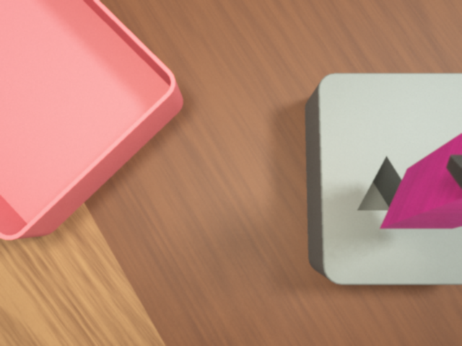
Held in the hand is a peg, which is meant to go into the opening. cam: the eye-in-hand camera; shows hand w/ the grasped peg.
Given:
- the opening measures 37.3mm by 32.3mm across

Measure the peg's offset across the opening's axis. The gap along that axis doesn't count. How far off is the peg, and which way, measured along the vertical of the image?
9.7 mm toward the bottom
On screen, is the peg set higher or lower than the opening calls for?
lower
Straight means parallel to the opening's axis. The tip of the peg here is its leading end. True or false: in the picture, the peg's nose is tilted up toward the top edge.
False
